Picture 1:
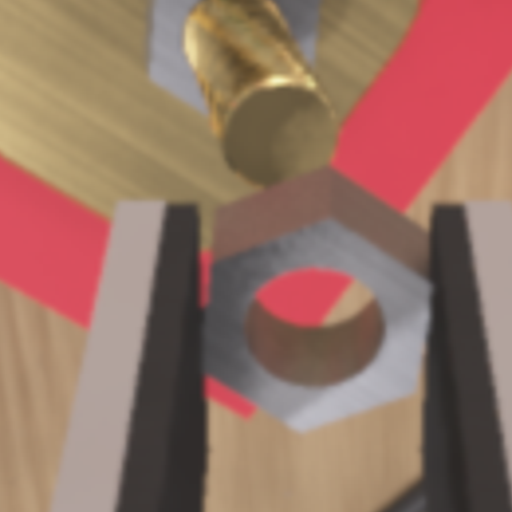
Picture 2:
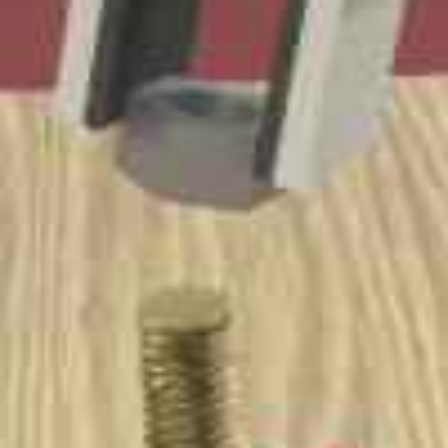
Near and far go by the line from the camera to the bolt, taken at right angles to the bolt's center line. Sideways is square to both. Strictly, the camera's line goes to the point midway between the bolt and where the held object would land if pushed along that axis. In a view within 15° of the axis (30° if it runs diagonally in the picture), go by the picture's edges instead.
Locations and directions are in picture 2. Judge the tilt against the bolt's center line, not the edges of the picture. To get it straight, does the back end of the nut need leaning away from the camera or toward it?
Toward the camera
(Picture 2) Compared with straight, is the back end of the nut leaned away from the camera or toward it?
Away from the camera
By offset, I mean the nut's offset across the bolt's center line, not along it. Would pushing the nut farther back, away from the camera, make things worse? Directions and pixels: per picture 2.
Yes
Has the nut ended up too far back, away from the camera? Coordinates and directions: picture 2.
Yes
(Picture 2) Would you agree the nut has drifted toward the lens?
No
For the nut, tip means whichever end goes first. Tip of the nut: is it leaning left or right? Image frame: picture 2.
Left.
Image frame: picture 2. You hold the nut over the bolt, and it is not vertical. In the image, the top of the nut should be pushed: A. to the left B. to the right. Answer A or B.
A
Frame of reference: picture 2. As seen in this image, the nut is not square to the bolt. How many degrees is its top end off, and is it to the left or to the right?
12 degrees, to the right
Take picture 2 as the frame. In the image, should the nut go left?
Yes
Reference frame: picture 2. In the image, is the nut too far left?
No
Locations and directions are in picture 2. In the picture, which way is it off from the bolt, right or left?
right
